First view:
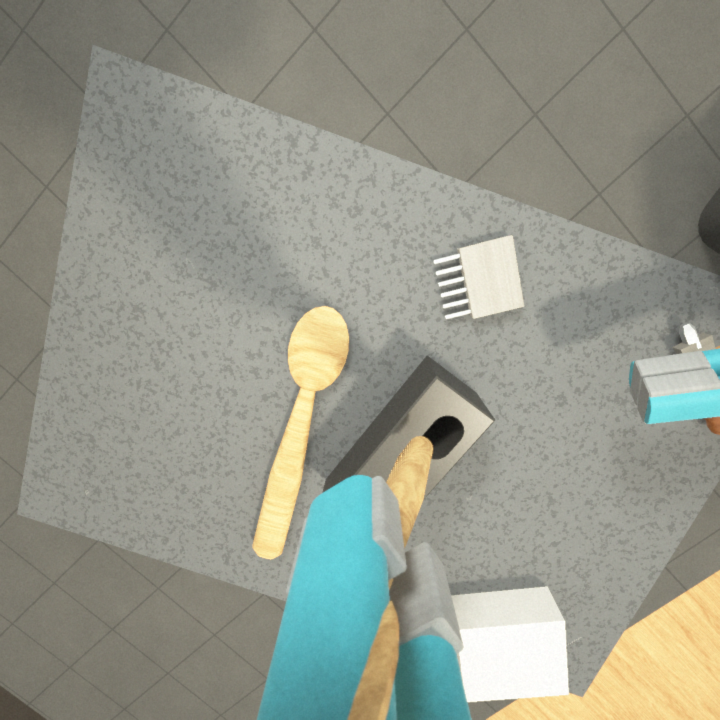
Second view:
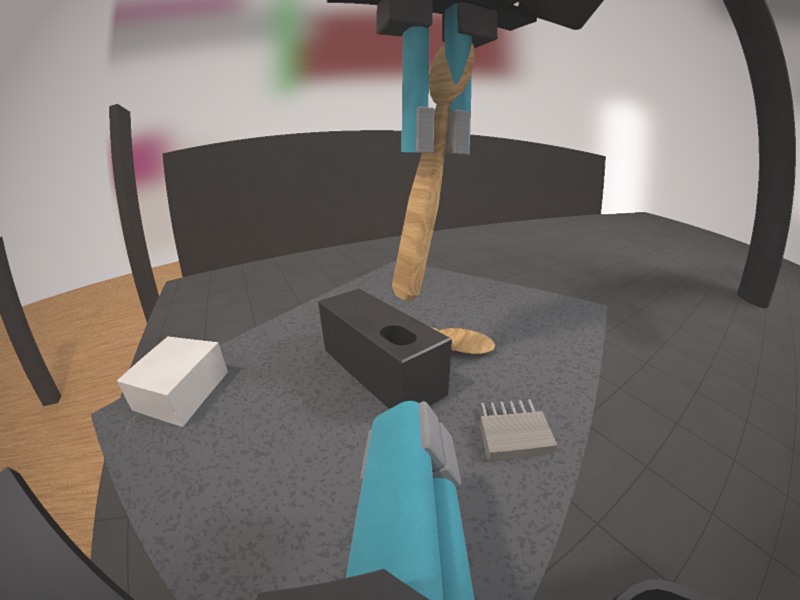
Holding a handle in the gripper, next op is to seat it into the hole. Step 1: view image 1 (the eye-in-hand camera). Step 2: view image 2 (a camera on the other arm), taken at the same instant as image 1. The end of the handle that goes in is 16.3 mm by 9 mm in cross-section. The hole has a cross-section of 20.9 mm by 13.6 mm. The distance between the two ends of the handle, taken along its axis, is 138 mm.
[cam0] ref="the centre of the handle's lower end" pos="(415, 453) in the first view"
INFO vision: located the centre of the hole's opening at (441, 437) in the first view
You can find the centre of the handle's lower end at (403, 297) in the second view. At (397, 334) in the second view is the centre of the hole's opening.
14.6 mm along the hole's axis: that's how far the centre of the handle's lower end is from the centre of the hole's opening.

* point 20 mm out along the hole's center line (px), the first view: (449, 460)
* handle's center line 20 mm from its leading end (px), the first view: (409, 469)
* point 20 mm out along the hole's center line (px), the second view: (396, 297)
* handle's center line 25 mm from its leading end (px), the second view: (413, 248)
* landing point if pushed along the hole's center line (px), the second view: (404, 323)
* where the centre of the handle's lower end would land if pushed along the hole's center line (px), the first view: (412, 436)

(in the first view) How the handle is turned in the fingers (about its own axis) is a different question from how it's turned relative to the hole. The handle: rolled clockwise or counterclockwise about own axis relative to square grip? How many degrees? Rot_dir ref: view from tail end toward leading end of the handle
22.2° counterclockwise

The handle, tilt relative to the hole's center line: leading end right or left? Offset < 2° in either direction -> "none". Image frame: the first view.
right

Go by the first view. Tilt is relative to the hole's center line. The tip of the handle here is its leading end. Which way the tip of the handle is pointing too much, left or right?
It points too much to the right.

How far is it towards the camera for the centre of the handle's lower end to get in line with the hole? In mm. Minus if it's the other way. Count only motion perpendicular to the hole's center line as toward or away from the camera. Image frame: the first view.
-3

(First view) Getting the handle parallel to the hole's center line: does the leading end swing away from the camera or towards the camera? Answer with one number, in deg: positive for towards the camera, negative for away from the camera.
12.4

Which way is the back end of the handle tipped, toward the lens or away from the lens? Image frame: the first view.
Toward the lens

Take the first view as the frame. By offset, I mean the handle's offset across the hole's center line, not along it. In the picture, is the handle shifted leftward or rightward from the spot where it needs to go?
It's shifted leftward.

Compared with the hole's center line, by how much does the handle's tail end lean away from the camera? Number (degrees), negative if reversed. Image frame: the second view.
7.1

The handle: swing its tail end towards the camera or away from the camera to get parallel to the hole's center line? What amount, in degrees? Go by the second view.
7.1° towards
